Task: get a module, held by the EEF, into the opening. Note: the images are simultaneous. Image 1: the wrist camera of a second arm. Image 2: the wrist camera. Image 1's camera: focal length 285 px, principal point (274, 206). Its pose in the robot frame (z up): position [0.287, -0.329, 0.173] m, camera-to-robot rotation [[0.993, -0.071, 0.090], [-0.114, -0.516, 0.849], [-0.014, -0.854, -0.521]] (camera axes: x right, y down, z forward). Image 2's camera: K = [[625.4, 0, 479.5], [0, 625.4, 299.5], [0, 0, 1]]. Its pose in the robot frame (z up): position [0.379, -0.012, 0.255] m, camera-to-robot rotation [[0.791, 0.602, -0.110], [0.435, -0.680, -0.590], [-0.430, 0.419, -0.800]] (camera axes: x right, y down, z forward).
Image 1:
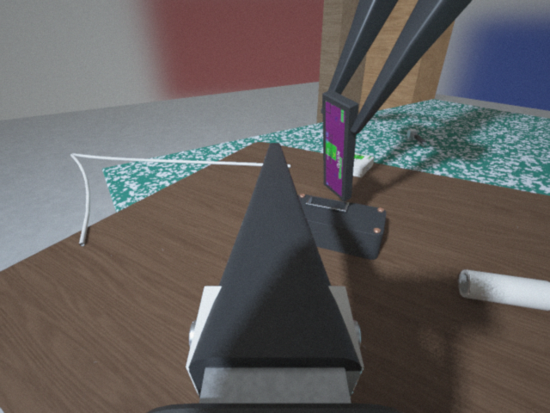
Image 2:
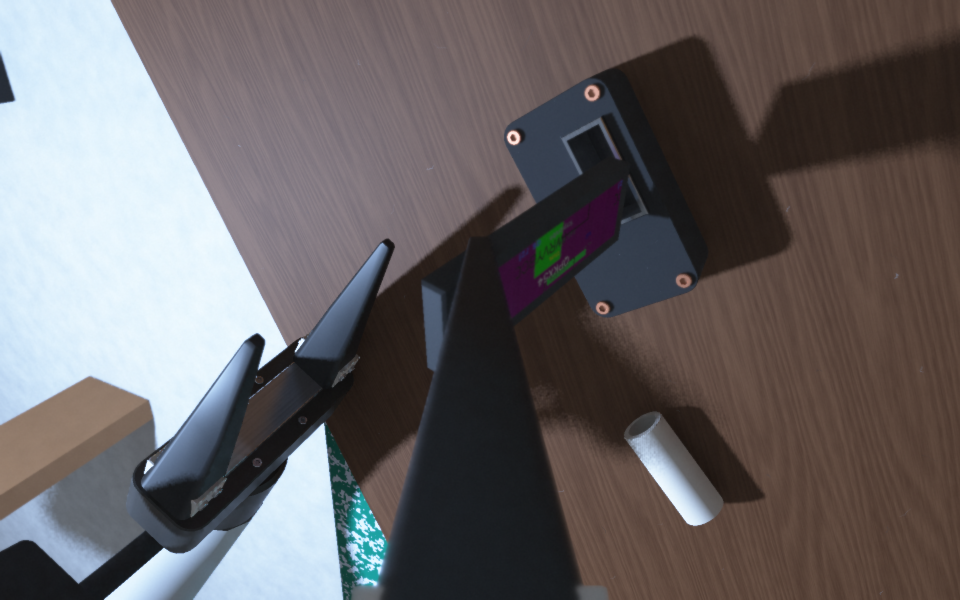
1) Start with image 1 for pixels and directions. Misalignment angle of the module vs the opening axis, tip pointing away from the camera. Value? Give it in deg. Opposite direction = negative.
16
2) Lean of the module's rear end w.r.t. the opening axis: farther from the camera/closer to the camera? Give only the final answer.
Closer
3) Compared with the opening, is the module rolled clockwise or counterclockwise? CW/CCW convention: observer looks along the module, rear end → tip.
Clockwise
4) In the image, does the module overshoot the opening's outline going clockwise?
Yes.
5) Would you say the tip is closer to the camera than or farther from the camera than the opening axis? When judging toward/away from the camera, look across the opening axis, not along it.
Farther
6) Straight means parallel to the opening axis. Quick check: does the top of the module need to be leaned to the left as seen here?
No.
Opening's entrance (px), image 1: (327, 202)
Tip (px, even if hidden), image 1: (337, 191)
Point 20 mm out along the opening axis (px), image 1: (329, 184)
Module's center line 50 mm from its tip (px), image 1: (338, 148)
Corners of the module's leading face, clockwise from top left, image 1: (325, 185), (330, 182), (349, 198), (344, 201)
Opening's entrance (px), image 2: (604, 176)
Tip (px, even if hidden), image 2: (615, 198)
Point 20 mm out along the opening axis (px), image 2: (588, 191)
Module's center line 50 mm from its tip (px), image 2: (532, 260)
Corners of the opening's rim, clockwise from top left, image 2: (566, 140), (598, 123), (641, 211), (609, 225)
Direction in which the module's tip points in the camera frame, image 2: [0.64, -0.48, 0.61]
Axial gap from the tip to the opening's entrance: 11.4 mm
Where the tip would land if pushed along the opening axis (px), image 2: (622, 189)
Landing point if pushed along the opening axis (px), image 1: (335, 202)
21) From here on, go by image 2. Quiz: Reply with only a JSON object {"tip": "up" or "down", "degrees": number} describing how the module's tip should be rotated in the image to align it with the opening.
{"tip": "down", "degrees": 8}
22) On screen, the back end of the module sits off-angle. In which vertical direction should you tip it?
Up
